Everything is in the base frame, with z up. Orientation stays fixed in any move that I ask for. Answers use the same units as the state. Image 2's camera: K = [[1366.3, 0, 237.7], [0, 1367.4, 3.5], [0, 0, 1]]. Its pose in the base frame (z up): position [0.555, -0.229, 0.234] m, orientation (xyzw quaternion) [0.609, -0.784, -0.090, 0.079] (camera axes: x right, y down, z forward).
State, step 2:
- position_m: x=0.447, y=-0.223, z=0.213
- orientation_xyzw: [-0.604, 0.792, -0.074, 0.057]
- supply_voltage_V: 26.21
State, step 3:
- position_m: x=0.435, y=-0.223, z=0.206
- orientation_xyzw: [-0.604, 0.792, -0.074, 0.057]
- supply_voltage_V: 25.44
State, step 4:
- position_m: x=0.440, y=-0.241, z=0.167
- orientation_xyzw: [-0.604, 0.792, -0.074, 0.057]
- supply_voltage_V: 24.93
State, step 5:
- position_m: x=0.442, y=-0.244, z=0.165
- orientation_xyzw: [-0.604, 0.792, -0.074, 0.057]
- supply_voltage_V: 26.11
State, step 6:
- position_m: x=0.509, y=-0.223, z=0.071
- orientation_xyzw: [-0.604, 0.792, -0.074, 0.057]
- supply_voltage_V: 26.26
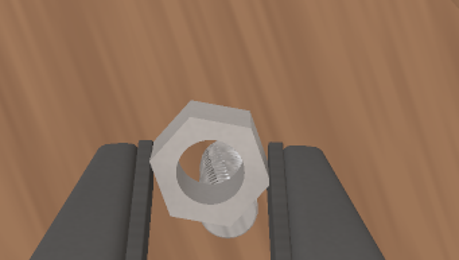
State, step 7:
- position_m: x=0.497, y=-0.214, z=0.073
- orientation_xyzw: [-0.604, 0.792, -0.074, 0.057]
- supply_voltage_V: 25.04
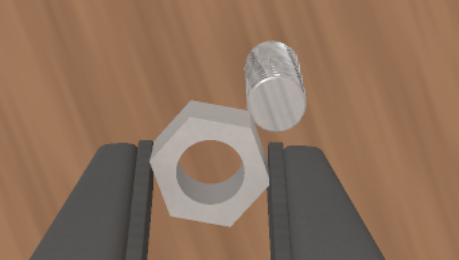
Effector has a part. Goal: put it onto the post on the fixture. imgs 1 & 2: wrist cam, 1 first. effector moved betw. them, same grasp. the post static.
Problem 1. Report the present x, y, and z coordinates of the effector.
x=0.497, y=-0.214, z=0.073
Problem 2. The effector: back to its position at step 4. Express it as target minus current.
x=-0.057, y=-0.027, z=0.094
